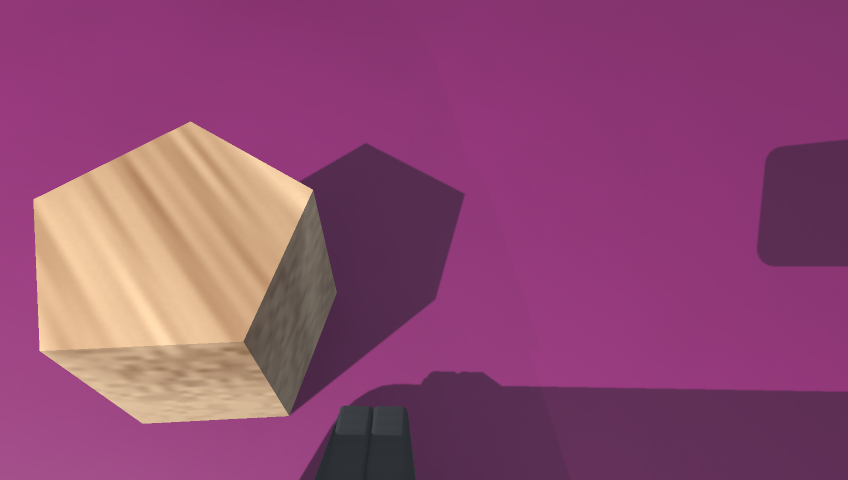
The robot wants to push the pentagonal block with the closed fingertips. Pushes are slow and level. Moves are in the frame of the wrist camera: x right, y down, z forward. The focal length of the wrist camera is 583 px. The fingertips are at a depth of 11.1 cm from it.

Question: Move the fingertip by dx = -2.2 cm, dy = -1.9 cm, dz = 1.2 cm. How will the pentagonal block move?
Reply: It slides along with almost no turn.

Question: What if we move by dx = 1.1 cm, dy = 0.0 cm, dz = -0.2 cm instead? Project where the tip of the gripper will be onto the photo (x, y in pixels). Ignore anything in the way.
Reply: [434, 465]
